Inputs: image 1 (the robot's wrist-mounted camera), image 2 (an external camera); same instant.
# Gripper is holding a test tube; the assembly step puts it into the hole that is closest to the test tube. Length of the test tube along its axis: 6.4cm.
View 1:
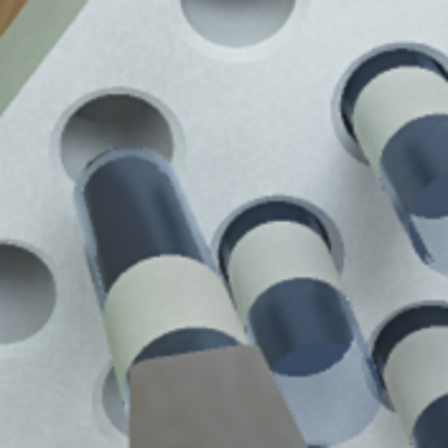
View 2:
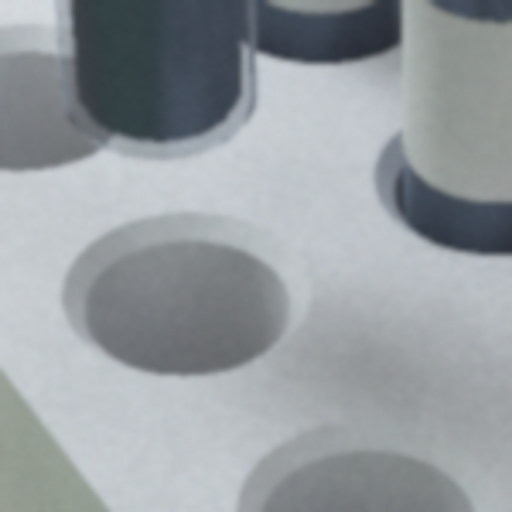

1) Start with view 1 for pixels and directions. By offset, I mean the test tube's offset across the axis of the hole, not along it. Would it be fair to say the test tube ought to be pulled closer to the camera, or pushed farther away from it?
pushed
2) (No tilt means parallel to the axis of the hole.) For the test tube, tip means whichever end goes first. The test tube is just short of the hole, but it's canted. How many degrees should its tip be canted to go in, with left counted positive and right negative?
-3.4°
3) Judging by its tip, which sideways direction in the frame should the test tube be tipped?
Right
